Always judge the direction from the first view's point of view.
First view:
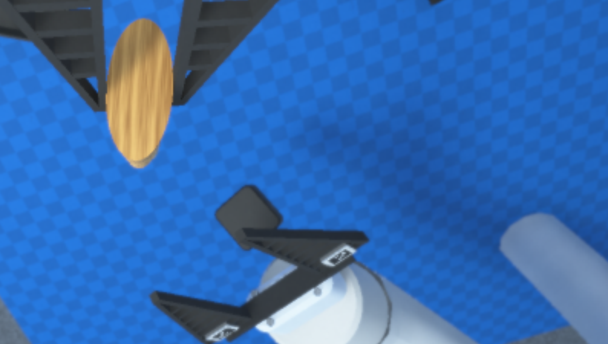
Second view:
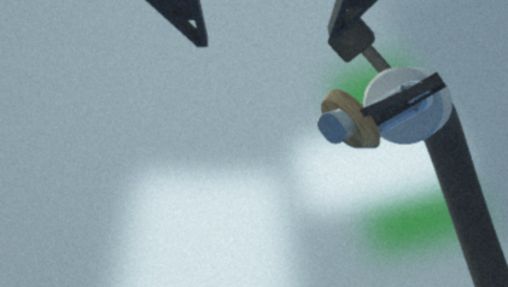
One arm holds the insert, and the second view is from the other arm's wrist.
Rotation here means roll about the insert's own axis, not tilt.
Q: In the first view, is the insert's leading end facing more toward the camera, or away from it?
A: away

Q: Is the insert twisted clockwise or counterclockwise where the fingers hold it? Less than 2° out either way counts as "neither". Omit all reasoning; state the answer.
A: clockwise

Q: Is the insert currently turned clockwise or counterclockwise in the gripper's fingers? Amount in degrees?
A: clockwise, 9°
